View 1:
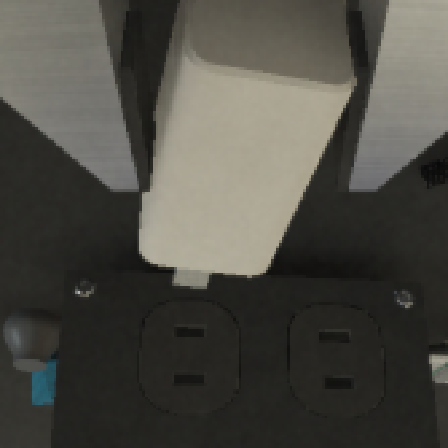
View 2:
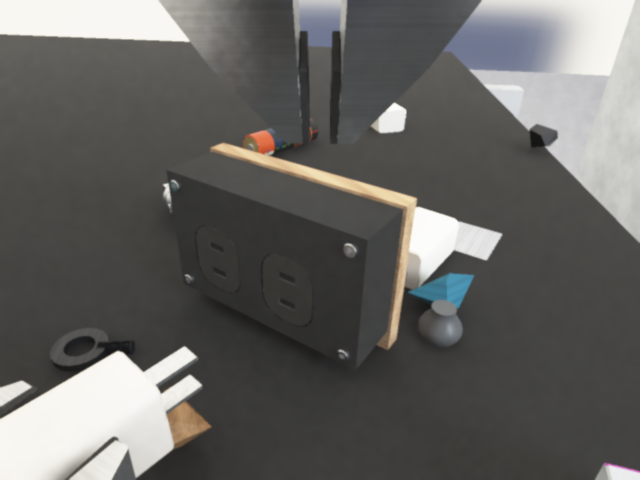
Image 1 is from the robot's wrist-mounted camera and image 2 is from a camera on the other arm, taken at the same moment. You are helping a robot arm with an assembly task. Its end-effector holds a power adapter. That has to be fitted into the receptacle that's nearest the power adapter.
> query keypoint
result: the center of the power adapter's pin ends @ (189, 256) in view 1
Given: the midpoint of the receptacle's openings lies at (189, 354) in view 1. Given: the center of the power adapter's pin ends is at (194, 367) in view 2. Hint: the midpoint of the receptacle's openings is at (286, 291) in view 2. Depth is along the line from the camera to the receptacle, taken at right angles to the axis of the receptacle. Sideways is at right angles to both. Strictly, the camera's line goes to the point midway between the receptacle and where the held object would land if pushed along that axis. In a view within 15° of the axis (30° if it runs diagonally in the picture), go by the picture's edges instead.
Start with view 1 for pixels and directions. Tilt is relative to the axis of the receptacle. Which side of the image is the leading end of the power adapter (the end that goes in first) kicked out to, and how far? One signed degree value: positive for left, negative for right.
8°
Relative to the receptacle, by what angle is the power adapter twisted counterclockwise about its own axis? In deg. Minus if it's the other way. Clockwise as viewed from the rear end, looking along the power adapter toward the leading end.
-1
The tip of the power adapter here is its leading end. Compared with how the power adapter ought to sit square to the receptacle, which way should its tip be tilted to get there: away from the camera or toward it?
Away from the camera
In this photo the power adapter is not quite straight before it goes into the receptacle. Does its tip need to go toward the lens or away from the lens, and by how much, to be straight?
Away from the lens, 2°
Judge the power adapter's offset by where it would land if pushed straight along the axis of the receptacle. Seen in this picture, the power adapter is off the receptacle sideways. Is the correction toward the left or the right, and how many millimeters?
Toward the right, 1.5 mm
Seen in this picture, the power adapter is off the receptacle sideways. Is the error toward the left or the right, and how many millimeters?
Toward the left, 1.5 mm
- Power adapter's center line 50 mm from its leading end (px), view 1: (249, 73)
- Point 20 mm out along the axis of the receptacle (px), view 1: (192, 317)
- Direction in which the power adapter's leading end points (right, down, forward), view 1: [-0.23, 0.43, 0.87]
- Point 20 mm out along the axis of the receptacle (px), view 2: (252, 318)
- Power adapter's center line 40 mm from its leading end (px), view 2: (65, 455)
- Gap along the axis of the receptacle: 49.2 mm
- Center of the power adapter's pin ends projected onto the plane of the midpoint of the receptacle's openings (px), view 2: (289, 289)
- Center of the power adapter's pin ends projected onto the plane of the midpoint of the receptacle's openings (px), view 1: (183, 360)
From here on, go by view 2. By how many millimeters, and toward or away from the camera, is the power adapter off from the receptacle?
2.3 mm toward the camera.
